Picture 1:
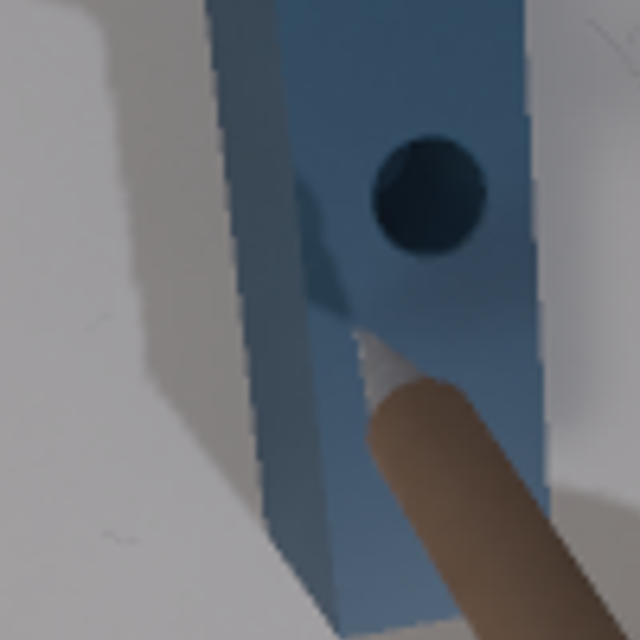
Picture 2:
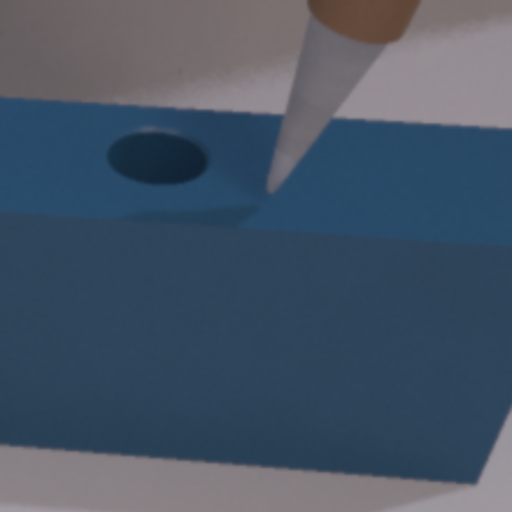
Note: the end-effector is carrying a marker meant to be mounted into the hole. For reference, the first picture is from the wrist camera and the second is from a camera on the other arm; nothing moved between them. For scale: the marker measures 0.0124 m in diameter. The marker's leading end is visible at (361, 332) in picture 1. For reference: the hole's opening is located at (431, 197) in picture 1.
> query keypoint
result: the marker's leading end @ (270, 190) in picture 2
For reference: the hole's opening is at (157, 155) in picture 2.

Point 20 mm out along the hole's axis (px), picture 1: (486, 237)
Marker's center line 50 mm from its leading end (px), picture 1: (497, 552)
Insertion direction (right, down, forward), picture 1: [-0.40, -0.41, 0.82]
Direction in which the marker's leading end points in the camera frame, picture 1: [-0.39, -0.57, 0.73]
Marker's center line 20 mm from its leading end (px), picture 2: (341, 45)
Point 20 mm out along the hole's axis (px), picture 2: (188, 9)
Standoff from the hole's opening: 2.2 mm
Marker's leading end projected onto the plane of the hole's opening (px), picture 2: (266, 205)
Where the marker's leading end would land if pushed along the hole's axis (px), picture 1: (356, 327)
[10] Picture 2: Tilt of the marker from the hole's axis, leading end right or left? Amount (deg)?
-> Left, 10 deg
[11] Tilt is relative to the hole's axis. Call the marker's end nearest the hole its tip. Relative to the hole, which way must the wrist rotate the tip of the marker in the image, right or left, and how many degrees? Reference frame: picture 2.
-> Right, 10 degrees
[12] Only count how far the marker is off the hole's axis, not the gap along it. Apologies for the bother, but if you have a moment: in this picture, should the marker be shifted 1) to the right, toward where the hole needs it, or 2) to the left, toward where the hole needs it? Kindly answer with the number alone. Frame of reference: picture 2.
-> 2
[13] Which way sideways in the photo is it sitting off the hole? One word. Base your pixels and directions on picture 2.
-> right
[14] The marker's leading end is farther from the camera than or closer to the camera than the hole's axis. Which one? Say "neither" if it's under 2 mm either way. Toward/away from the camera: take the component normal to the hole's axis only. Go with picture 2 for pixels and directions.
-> Closer
